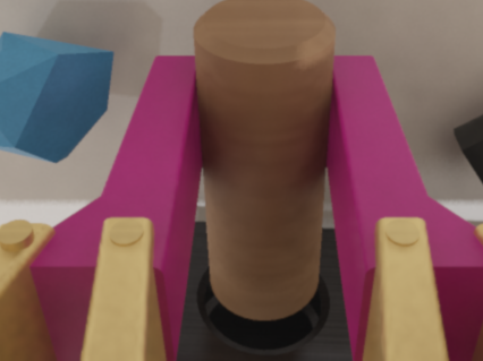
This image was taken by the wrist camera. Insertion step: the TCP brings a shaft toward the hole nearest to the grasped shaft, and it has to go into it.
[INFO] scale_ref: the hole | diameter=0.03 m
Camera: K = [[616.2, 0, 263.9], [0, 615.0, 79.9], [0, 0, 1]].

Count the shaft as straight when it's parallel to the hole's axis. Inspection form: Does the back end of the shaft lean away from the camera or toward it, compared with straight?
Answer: The back end leans 1.7° toward the camera.

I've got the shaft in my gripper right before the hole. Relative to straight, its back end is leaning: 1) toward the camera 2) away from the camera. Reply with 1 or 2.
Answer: 1

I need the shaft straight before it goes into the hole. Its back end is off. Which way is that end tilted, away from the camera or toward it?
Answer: Toward the camera.

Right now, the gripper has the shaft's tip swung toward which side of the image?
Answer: Right

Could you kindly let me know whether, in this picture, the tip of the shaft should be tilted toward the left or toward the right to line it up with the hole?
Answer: The tip should be tilted toward the left.

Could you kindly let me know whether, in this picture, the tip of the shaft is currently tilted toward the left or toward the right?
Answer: The tip is tilted toward the right.

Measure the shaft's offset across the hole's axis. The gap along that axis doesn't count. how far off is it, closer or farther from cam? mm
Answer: farther, 1.8 mm

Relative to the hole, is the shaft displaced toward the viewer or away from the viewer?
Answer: Away from the viewer
